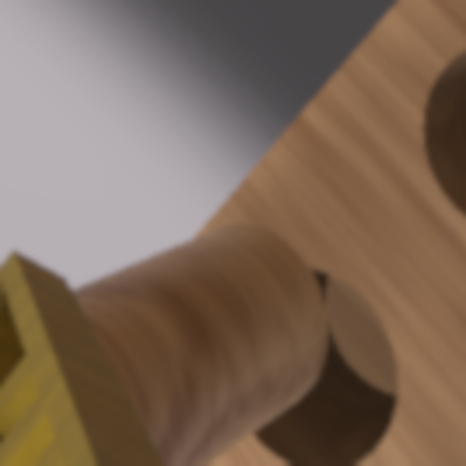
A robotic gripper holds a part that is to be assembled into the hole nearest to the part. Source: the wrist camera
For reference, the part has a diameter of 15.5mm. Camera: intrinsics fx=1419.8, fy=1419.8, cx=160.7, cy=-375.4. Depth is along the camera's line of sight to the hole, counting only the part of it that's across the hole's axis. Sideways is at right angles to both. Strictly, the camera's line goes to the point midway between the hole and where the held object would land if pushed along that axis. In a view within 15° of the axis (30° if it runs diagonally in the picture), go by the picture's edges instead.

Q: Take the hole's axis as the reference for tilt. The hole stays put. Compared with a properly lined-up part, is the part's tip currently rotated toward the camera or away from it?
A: The tip is rotated 3° toward the camera.
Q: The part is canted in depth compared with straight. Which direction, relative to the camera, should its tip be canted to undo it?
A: Away from the camera
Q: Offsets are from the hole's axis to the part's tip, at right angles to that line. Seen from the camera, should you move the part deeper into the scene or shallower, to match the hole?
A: Shallower
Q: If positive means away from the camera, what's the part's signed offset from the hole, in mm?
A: +2 mm
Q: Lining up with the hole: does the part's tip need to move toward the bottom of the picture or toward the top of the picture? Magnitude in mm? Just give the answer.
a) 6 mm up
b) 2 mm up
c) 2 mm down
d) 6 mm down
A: d
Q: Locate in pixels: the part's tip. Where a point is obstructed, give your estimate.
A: [248, 316]
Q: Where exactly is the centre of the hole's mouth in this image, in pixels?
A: [309, 368]
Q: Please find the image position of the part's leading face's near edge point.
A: [314, 277]
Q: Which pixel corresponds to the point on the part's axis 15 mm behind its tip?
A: [164, 363]
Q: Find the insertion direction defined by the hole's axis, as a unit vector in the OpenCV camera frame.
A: [0.47, 0.21, 0.86]
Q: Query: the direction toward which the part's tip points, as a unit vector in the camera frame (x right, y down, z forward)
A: [0.51, 0.16, 0.85]
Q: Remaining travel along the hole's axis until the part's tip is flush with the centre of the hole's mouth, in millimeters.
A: 2 mm
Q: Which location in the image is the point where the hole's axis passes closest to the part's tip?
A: [300, 373]
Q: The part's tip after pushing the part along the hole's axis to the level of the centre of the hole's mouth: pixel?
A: [257, 311]
